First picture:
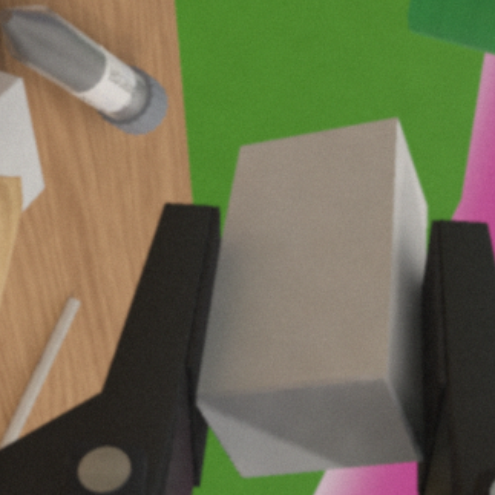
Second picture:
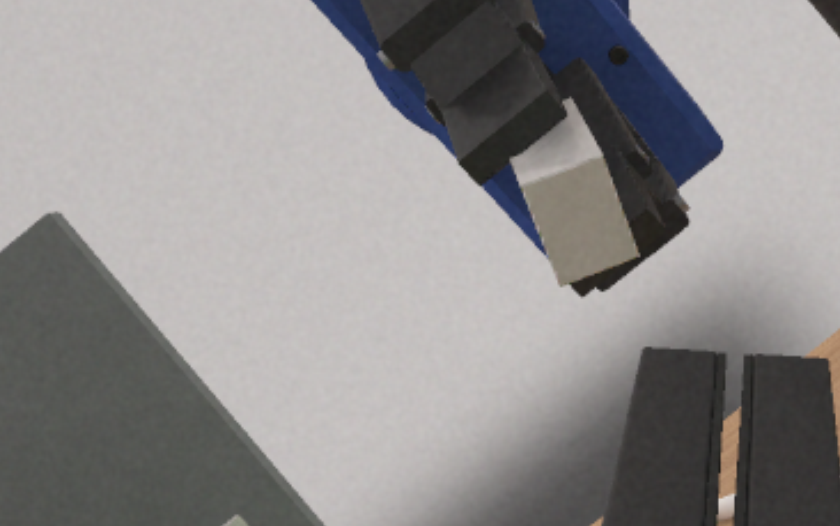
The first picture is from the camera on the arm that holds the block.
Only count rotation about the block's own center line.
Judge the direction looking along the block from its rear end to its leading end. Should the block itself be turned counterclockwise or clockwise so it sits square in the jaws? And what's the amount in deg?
19° clockwise
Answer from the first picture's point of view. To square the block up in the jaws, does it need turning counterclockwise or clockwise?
Clockwise
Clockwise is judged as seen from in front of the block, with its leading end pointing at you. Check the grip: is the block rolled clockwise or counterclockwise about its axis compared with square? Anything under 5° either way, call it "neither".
Clockwise
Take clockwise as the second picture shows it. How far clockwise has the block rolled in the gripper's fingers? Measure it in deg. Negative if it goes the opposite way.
19
